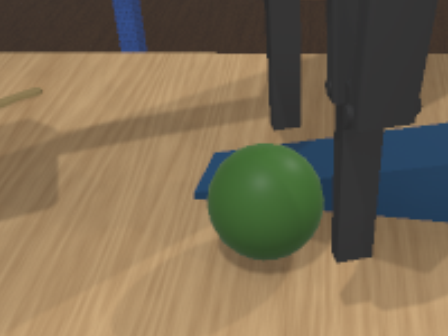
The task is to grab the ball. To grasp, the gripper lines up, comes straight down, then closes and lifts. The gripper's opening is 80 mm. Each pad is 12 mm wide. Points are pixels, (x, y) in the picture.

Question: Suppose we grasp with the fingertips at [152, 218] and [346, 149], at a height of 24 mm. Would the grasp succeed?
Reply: Yes
